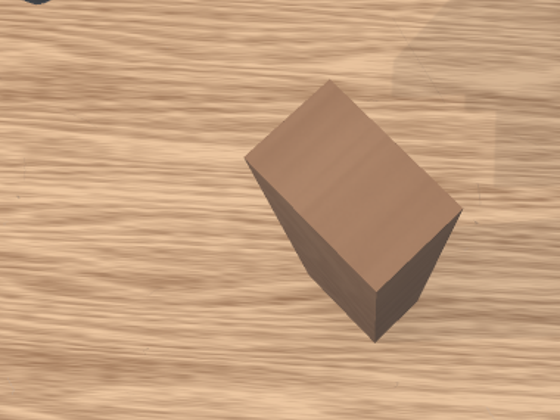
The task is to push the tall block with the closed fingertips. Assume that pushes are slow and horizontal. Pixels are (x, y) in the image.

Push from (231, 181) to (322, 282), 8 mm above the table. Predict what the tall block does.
It slides, and turns counterclockwise by about 20° (seen from above).
